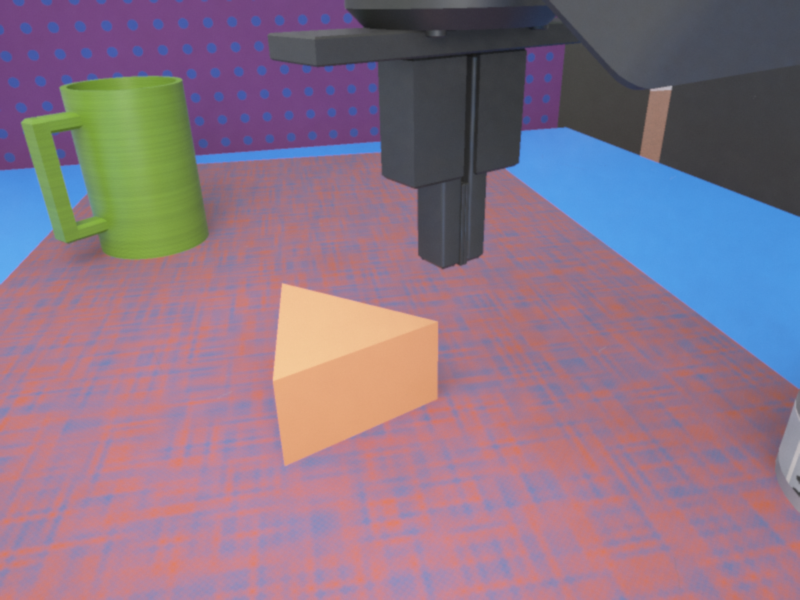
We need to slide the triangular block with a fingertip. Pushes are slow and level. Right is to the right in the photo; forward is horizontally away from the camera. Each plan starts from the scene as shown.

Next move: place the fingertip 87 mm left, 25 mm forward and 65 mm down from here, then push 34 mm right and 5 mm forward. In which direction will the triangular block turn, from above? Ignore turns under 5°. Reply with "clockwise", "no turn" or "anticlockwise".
no turn

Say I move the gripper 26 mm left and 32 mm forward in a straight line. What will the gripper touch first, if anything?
Nothing

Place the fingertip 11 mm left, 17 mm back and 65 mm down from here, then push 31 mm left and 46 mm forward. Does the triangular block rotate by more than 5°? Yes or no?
No

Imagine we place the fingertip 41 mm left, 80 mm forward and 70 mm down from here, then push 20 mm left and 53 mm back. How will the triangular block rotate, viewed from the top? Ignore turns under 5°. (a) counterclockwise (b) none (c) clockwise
a

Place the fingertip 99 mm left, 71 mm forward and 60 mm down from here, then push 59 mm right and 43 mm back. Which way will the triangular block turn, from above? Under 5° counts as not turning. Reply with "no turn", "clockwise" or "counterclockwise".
clockwise

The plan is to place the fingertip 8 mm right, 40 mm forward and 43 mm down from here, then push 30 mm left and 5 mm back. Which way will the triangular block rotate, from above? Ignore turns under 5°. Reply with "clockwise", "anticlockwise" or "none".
clockwise

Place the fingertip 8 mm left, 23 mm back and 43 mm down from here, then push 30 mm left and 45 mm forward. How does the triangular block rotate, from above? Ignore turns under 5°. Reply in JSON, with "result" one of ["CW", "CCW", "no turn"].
{"result": "no turn"}

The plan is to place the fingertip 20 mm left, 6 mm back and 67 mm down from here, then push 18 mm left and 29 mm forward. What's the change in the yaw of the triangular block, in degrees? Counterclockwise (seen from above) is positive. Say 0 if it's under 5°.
0

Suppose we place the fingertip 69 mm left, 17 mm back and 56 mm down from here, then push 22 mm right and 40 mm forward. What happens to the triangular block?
It slides, and turns counterclockwise by about 30° (seen from above).

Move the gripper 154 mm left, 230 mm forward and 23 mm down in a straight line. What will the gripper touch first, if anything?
The mug

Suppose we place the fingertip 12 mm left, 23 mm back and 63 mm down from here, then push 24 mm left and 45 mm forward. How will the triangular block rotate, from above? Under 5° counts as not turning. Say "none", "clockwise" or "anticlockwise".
none

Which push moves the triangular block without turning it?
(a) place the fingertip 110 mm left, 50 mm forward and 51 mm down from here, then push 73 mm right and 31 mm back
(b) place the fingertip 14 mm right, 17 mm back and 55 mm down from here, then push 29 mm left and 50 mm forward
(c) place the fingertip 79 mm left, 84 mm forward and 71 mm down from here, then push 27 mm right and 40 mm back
(c)

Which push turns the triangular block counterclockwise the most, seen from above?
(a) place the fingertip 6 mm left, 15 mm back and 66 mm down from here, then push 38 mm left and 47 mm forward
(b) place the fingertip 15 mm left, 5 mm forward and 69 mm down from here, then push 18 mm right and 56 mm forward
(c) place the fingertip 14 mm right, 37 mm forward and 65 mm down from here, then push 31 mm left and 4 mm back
(b)
